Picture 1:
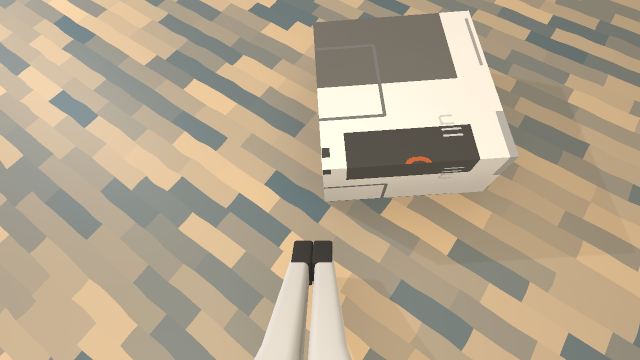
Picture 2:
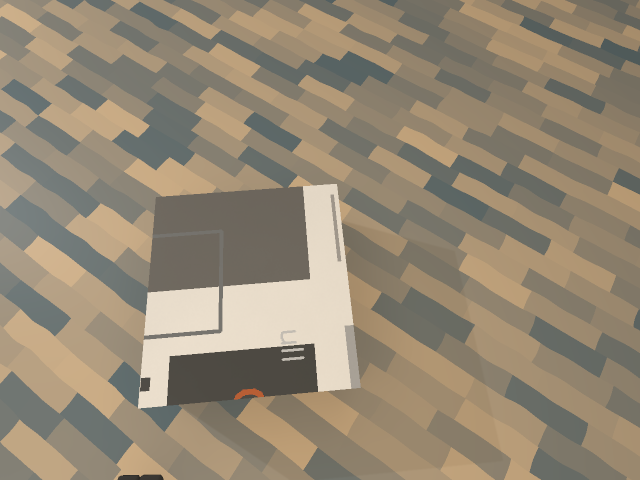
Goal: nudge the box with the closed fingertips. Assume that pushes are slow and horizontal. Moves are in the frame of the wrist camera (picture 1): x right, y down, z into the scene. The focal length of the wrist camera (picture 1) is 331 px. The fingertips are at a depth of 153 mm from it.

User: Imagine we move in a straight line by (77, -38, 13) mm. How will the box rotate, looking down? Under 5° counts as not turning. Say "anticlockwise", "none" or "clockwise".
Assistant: anticlockwise

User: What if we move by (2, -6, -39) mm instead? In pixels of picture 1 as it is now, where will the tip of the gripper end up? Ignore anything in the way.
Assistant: (316, 259)

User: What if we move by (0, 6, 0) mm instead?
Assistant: (313, 264)
